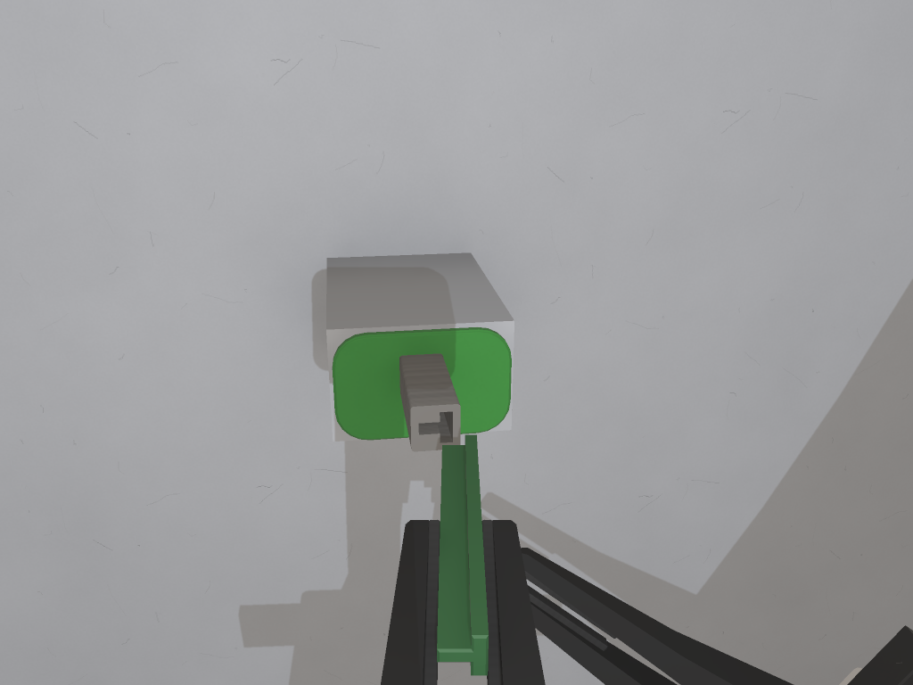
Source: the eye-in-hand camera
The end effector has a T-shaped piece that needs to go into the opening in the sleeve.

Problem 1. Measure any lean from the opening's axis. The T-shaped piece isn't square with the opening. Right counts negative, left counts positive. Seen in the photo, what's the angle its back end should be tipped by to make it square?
-8°
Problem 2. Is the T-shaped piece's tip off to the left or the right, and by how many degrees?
The right, 8°
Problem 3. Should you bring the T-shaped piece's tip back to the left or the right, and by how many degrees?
The left, 8°
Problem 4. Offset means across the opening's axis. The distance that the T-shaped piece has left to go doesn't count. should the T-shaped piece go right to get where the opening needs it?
no
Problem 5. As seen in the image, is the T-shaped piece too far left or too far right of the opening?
Too far right
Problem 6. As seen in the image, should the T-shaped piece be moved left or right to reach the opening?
Left
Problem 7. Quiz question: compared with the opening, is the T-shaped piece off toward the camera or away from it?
Toward it
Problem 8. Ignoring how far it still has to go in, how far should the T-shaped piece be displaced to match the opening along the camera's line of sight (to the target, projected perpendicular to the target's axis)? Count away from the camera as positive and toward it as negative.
+0.9 mm
